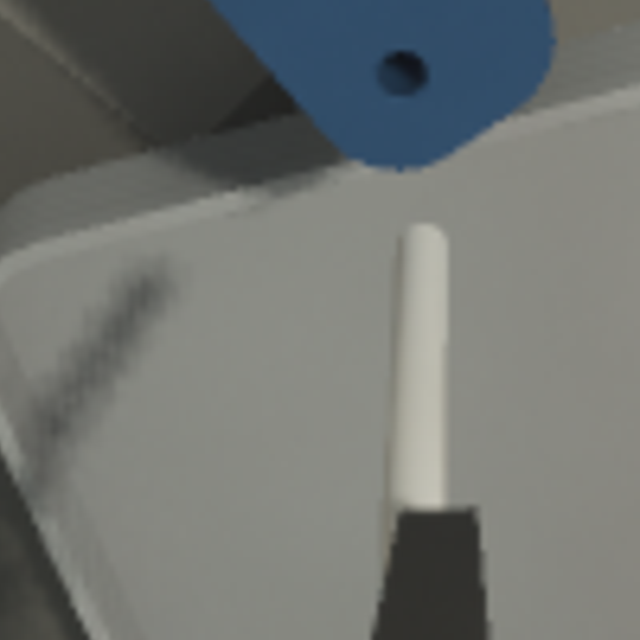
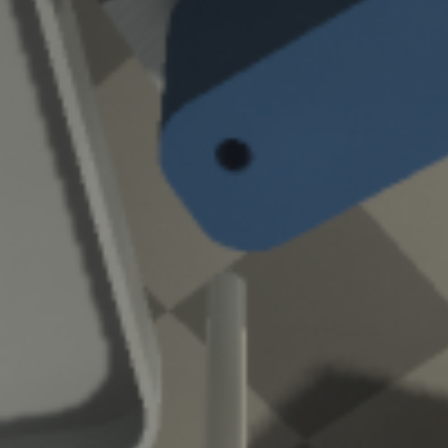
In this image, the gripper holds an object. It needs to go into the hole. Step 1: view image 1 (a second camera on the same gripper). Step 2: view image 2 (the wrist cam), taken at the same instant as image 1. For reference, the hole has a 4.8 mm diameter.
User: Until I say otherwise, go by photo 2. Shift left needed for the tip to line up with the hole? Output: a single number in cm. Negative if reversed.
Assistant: -0.07
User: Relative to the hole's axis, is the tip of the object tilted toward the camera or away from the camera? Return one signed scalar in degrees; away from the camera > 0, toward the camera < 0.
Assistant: +4
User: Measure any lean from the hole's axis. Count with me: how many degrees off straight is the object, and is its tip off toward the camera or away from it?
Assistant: 4 degrees, away from the camera.
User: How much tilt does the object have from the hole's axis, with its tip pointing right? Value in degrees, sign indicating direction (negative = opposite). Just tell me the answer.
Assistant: 0
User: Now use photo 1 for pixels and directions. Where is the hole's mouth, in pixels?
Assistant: [401, 76]
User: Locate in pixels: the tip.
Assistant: [421, 247]
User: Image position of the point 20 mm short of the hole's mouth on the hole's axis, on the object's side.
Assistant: [410, 170]
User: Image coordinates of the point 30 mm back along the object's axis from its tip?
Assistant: [415, 443]
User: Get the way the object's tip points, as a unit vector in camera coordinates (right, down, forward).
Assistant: [0.01, -0.62, 0.78]
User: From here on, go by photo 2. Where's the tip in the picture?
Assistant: [226, 287]
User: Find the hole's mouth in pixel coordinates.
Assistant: [232, 156]
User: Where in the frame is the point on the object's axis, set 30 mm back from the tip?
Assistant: [224, 424]
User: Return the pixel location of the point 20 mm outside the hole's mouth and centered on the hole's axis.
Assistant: [232, 230]
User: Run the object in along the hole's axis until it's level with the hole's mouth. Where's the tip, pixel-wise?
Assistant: [227, 158]
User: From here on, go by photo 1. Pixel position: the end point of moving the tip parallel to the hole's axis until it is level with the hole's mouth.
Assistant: [406, 83]
